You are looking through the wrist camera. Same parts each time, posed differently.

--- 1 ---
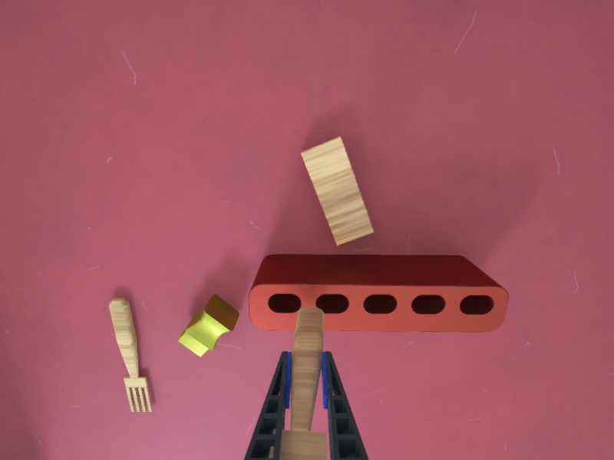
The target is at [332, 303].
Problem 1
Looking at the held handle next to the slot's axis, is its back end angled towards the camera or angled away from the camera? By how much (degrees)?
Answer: 0°

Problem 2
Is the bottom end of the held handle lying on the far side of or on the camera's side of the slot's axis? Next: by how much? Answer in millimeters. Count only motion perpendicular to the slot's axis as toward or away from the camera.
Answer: 1 mm to the camera's side

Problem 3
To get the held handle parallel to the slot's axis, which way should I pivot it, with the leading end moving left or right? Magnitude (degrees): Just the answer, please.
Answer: 3° left

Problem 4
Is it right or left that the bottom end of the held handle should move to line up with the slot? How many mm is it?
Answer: 13 mm right
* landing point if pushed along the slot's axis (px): [311, 303]
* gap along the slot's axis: 8 mm

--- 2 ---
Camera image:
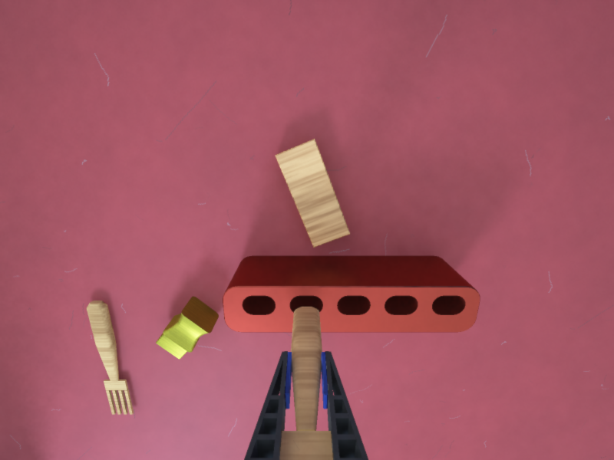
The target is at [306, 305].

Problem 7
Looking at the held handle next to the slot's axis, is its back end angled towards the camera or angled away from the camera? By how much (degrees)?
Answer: 0°

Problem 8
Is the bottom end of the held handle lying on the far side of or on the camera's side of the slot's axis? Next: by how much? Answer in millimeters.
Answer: 2 mm to the camera's side

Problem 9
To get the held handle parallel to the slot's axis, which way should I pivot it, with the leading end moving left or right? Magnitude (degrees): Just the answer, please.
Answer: 0°

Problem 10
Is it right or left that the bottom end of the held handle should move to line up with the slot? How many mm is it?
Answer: 0 mm
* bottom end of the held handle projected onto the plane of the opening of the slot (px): [306, 302]
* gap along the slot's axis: 8 mm

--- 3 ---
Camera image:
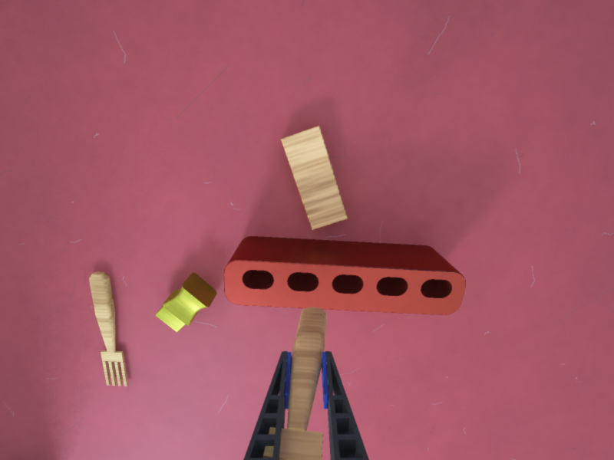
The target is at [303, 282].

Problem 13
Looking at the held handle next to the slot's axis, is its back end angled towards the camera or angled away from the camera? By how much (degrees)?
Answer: 1° towards

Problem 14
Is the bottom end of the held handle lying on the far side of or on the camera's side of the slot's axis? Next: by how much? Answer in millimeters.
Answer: 7 mm to the far side

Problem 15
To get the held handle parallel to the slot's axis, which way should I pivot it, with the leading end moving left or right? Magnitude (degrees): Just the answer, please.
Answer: 6° left

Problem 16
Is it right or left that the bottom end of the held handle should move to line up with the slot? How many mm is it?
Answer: 7 mm left
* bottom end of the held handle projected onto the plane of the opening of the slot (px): [313, 291]
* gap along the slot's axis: 23 mm

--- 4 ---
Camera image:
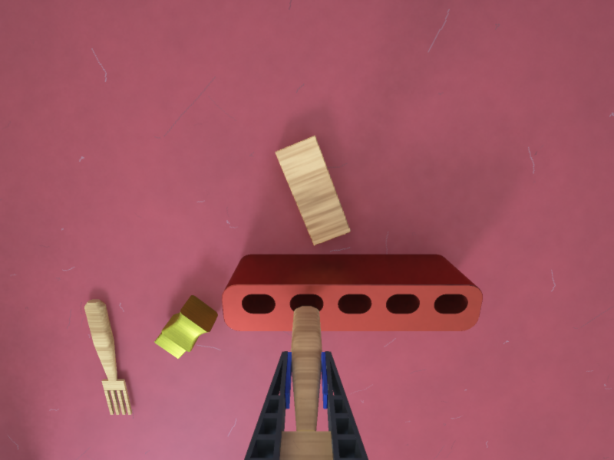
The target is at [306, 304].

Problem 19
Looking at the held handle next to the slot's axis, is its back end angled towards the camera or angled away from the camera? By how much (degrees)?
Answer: 0°

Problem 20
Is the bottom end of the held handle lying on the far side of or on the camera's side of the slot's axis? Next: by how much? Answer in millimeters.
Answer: 0 mm

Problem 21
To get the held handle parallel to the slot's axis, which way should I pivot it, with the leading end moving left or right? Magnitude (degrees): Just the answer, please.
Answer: 0°

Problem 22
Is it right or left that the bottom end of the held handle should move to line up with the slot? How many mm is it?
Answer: 0 mm
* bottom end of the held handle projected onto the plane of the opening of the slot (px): [306, 304]
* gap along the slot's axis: 6 mm
